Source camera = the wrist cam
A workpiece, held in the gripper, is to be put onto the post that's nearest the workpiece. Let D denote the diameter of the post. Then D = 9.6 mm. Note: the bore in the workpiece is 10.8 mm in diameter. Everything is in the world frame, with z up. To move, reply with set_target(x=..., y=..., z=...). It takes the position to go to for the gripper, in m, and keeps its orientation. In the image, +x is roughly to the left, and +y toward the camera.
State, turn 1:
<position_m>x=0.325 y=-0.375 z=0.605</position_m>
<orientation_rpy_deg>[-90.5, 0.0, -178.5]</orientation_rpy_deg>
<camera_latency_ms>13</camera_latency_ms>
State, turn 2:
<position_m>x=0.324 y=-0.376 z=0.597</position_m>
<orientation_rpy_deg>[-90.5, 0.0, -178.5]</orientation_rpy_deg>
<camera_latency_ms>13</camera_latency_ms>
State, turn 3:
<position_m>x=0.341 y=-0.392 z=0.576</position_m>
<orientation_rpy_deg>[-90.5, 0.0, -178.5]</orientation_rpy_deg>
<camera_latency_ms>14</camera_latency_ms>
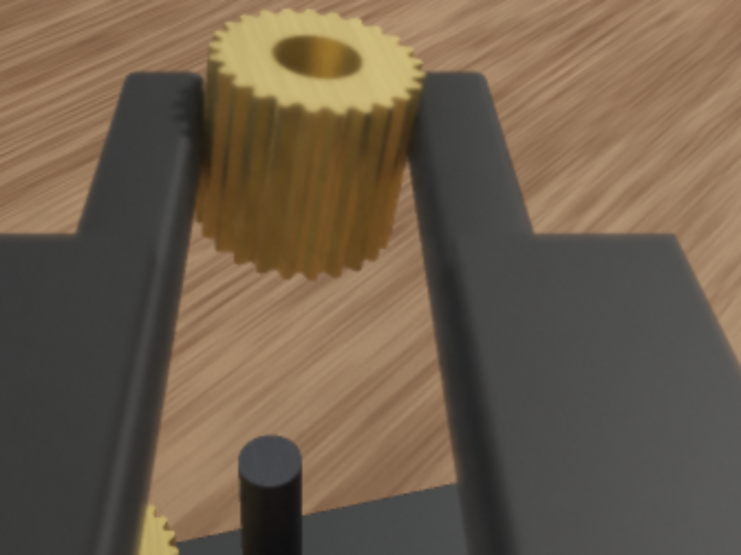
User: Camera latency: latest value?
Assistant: 14 ms
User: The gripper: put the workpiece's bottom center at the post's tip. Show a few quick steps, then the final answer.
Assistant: Now at x=0.341 y=-0.392 z=0.576
Move by x=0.004 y=-0.001 z=-0.046
x: 0.341 + 0.004 = 0.345
y: -0.392 - 0.001 = -0.393
z: 0.576 - 0.046 = 0.530
So: set_target(x=0.345, y=-0.393, z=0.530)
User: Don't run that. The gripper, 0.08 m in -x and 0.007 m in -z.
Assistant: set_target(x=0.261, y=-0.392, z=0.569)
